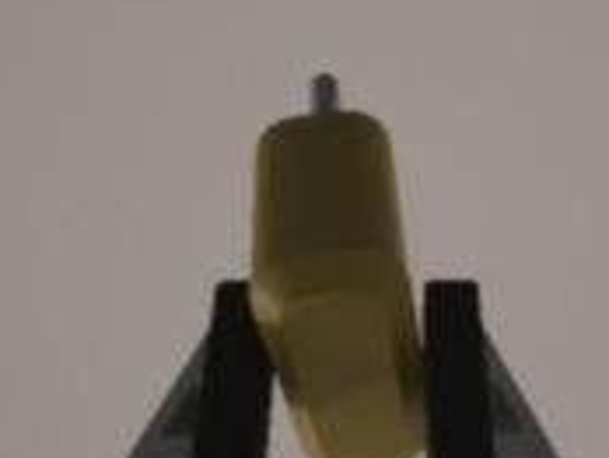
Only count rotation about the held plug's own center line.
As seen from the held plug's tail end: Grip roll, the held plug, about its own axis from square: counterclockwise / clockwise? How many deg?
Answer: 7° counterclockwise
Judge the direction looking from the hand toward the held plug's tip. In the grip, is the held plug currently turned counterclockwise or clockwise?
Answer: counterclockwise
